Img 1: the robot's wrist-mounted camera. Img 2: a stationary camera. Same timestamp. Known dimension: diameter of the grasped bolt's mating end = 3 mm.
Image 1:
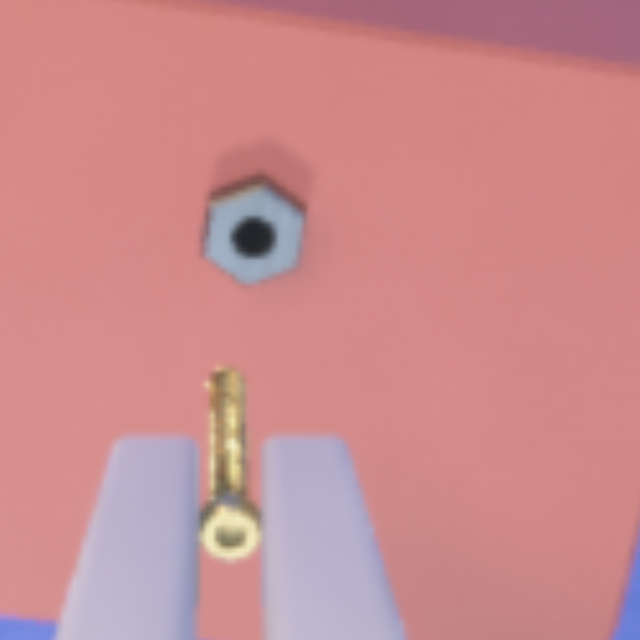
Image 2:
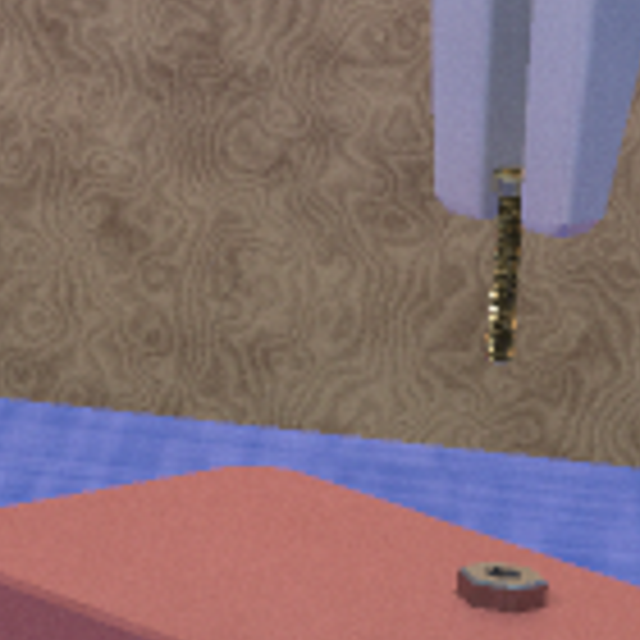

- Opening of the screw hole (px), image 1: (253,238)
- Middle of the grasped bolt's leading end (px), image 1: (227,381)
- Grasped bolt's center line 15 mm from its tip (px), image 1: (229,486)
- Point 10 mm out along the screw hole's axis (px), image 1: (254,284)
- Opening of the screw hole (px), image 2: (503,573)
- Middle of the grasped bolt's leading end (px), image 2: (499,359)
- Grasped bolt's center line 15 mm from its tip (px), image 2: (509,228)
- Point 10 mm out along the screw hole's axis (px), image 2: (513,486)
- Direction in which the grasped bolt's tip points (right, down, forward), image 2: [-0.05, 0.95, 0.32]
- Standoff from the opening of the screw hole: 24.2 mm
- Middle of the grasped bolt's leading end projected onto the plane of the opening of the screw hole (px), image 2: (475,571)
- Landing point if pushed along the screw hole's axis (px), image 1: (227,259)
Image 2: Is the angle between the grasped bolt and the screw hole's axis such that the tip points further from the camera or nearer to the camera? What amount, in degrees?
5.0° further
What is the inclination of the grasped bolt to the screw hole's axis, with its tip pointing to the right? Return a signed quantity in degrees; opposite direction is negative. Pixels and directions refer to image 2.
2.0
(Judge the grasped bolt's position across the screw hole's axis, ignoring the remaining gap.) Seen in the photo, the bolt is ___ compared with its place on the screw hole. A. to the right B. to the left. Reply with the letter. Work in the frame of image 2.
B
